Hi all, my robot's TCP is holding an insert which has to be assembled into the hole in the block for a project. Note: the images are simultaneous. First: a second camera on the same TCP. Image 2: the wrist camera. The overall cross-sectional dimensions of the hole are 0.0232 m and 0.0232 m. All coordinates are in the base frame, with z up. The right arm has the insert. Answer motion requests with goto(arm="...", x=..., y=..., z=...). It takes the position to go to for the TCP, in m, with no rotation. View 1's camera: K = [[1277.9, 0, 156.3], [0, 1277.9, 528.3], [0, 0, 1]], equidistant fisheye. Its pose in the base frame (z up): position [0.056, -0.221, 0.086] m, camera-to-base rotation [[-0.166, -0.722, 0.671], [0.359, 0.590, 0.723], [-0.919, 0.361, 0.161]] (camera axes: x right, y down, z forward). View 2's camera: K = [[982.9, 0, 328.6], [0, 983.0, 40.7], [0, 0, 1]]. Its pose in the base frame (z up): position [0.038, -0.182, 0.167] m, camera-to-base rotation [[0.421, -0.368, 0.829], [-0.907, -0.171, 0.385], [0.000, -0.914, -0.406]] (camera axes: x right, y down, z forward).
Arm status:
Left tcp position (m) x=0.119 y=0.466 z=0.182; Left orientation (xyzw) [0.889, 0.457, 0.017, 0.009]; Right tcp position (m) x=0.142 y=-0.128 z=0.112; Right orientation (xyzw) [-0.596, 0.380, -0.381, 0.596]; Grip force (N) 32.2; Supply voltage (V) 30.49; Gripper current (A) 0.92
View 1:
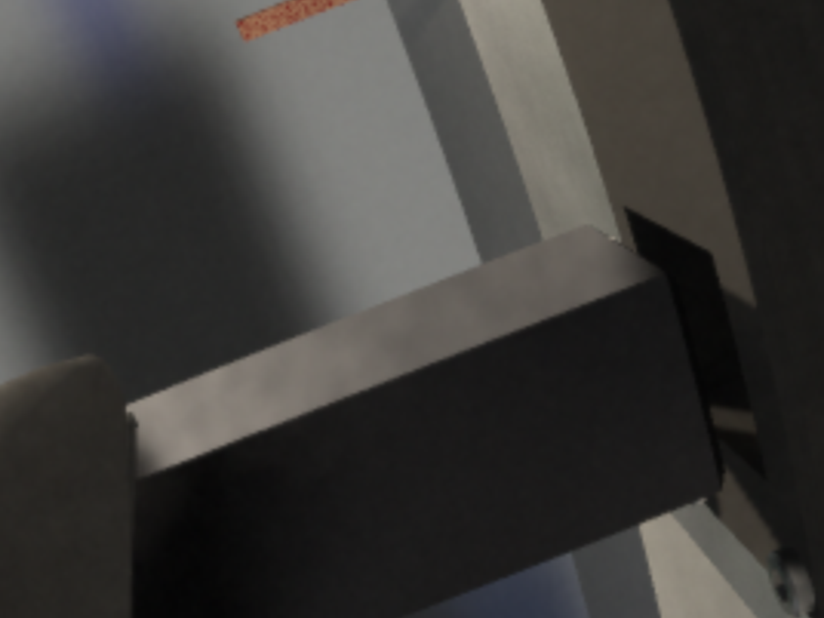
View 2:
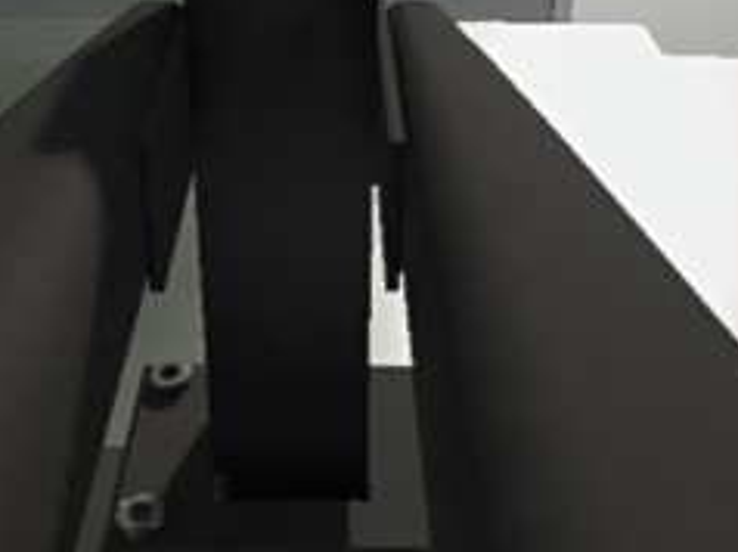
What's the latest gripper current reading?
0.92 A
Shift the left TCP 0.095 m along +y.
goto(arm="left", x=0.119, y=0.561, z=0.182)
